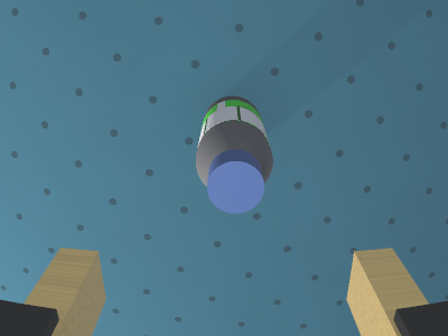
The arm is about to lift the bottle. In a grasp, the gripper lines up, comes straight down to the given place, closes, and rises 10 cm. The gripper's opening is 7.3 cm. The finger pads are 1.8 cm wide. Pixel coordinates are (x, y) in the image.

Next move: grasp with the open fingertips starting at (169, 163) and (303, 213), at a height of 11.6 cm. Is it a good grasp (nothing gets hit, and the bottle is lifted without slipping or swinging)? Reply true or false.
true
